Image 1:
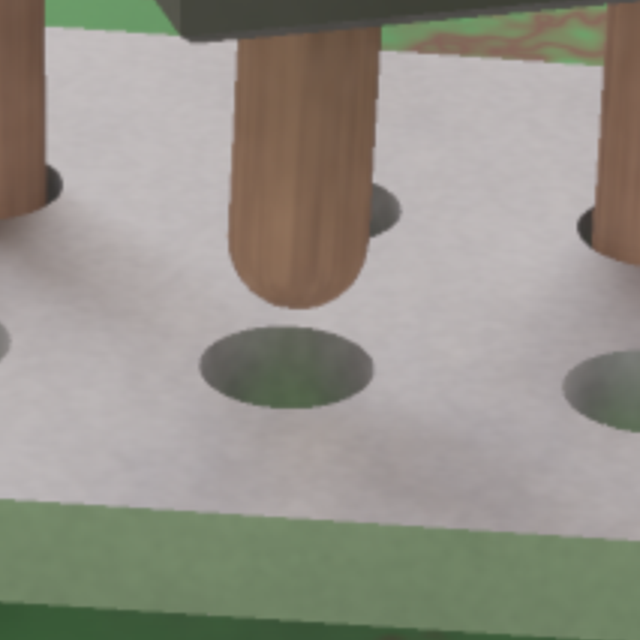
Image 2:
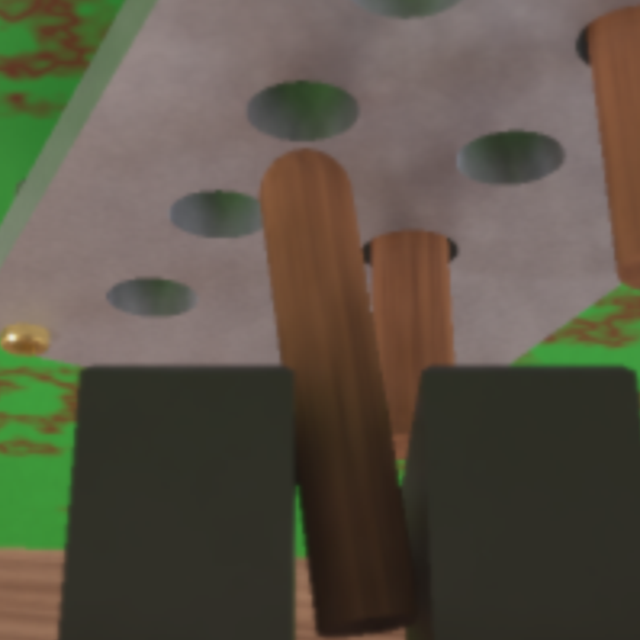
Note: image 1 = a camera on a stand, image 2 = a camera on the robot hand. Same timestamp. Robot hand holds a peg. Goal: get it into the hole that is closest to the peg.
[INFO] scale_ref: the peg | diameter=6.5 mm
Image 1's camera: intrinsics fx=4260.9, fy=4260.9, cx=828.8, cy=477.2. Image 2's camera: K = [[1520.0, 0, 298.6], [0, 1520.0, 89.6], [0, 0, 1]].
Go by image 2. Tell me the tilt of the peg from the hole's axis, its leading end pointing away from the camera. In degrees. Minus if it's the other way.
-4
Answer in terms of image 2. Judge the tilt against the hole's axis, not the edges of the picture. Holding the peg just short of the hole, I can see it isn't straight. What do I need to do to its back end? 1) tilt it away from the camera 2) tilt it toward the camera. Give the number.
2
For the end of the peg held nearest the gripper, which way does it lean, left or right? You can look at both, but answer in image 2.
right
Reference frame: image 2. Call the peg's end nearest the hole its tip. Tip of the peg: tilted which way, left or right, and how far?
8° to the left
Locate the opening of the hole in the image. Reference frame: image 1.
[287, 366]
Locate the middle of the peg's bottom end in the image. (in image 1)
[294, 304]
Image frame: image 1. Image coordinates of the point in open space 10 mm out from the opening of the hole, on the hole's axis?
[291, 175]
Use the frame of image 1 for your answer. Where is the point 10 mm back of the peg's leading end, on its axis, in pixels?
[306, 99]
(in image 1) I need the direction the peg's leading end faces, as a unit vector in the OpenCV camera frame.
[-0.10, 0.93, 0.36]
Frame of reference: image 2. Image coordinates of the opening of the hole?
[302, 112]
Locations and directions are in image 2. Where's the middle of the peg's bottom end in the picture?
[299, 154]
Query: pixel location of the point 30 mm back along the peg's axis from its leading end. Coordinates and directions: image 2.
[363, 588]
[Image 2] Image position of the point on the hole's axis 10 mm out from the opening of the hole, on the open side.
[303, 236]
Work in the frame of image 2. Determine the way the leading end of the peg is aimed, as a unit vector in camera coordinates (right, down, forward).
[-0.13, -0.87, 0.47]
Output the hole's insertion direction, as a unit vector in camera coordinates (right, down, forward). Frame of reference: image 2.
[0.00, -0.84, 0.54]
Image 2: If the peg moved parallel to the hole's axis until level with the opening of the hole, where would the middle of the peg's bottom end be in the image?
[299, 113]
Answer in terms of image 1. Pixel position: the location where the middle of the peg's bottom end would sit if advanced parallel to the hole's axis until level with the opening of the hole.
[293, 368]
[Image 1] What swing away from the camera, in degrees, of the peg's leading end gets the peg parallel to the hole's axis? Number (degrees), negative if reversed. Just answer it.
8
